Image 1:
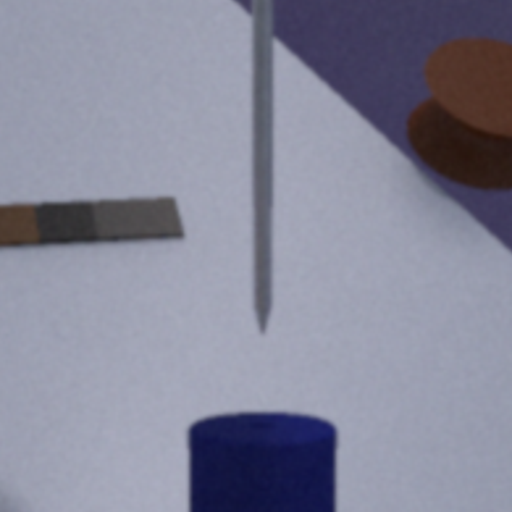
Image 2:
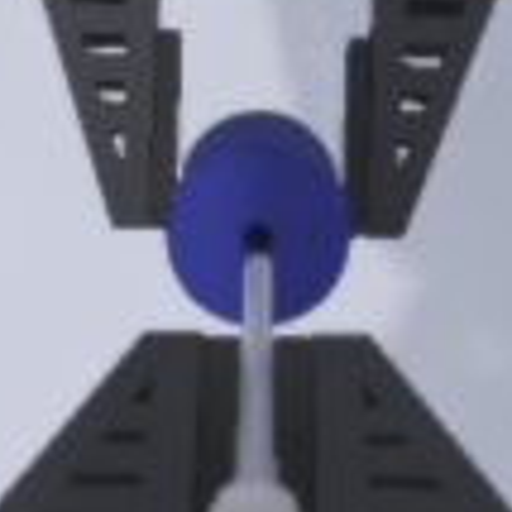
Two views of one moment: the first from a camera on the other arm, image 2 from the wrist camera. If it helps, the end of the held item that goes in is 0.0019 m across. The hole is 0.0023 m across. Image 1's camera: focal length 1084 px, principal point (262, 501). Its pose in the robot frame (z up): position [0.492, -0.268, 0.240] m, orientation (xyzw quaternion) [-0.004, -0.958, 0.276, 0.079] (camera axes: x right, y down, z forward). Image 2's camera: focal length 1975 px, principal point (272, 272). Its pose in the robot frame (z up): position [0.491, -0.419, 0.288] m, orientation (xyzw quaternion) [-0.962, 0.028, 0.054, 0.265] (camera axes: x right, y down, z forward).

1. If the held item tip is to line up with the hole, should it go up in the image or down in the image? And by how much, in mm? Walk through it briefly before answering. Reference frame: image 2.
Leading end at (257, 260), hole at (258, 238)
Gap along the axis ≈ 9.3 mm
Pushed straight in, it lands at (258, 238)
Its miss has a component of 0.0 px down in the image
Scale that way ≈ 11.97 px/mm
Offset = 0.0 / 11.97 = 0.0 mm
Answer: 0.0 mm
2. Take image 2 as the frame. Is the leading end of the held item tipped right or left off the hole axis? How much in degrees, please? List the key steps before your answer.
Leading end at (257, 260)
50 mm back along its center line: (255, 441)
If it were straight, that would be at (255, 441)
The difference has a component of 0.0 px left
At about 18.95 px/mm, that's 0.0 / 18.95 = 0.0 mm
Its back end leans asin(0.0 / 50) = 0° that way
Answer: 0°
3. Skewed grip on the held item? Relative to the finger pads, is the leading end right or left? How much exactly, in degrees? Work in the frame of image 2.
0°
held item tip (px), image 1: (262, 334)
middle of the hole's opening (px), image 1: (262, 425)
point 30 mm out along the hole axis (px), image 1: (262, 115)
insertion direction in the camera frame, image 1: [0.00, 0.96, 0.27]
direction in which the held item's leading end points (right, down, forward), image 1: [0.00, 0.96, 0.27]
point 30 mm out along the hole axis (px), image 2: (257, 318)
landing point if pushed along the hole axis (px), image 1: (262, 425)
